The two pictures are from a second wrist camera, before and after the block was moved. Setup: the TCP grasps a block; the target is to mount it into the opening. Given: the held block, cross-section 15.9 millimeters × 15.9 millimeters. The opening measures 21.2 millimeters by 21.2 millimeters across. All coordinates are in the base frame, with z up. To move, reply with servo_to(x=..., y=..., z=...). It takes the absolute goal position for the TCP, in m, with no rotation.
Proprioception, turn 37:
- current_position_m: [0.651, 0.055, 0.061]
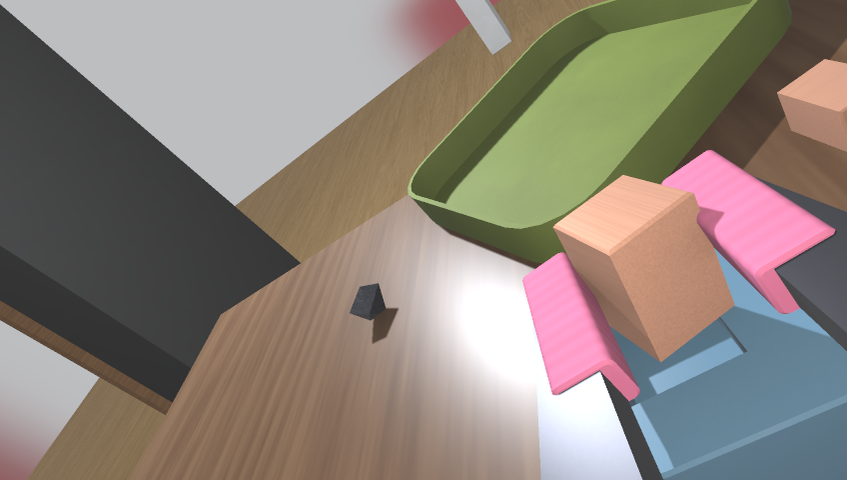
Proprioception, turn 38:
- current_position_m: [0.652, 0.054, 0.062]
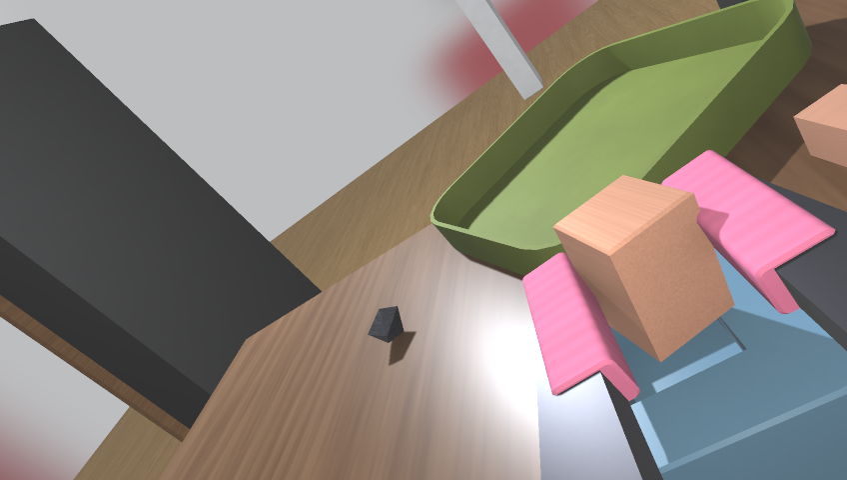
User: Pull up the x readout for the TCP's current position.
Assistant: 0.652
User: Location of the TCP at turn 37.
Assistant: [0.651, 0.055, 0.061]
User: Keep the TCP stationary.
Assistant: servo_to(x=0.652, y=0.054, z=0.062)
